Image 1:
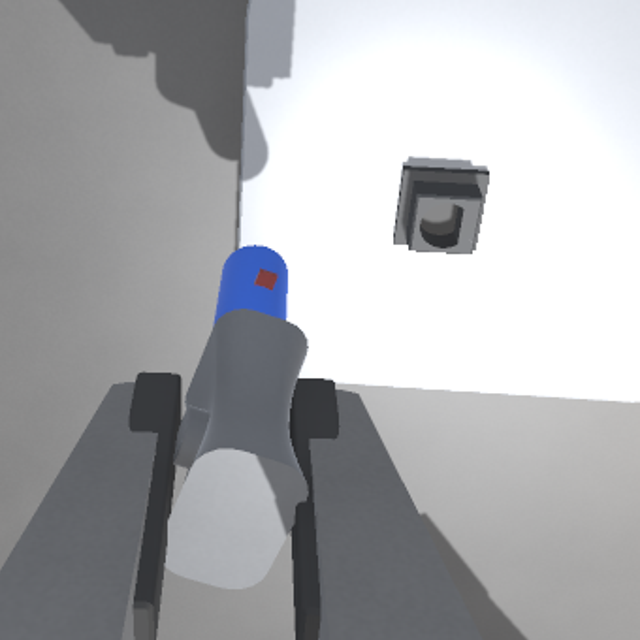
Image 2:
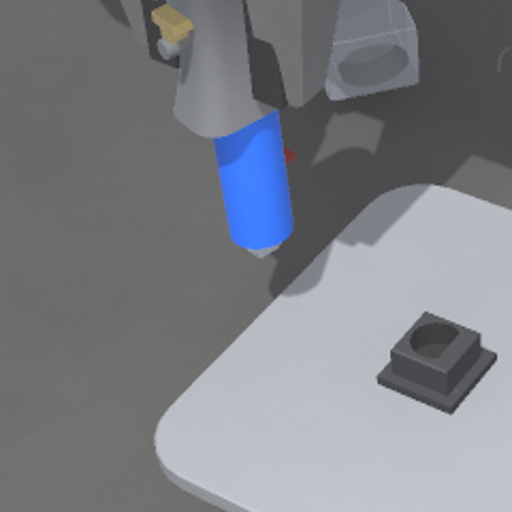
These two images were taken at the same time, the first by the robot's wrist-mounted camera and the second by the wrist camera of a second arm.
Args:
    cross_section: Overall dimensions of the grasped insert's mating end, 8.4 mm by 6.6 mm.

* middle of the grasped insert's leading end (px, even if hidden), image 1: (256, 259)
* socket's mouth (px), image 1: (445, 226)
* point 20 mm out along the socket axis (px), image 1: (461, 284)
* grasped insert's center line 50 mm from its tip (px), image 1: (236, 459)
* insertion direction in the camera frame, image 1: [0.06, -0.50, 0.86]
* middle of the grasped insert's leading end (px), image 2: (265, 249)
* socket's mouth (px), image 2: (435, 340)
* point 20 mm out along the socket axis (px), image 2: (431, 254)
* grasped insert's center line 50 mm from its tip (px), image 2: (226, 5)
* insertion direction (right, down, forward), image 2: [0.07, 0.66, 0.75]
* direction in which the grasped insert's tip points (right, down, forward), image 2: [0.07, 0.66, 0.75]
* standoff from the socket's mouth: 9.8 mm
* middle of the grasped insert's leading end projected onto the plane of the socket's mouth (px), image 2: (271, 290)
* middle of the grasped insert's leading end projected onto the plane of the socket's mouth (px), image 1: (259, 233)
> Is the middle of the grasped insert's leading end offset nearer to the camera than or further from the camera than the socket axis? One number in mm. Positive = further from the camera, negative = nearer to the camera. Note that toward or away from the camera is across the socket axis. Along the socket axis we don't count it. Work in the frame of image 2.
17.7
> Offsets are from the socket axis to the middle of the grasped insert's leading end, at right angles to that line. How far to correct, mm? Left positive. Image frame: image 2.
-28.7 mm
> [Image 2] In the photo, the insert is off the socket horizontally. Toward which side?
The left side
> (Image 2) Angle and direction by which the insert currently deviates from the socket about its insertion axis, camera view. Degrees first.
17° clockwise
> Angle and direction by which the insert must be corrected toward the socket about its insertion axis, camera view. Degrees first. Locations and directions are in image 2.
17° counterclockwise
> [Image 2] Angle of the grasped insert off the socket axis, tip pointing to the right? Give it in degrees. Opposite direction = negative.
0
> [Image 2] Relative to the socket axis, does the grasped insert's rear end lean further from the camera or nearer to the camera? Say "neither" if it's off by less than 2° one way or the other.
neither
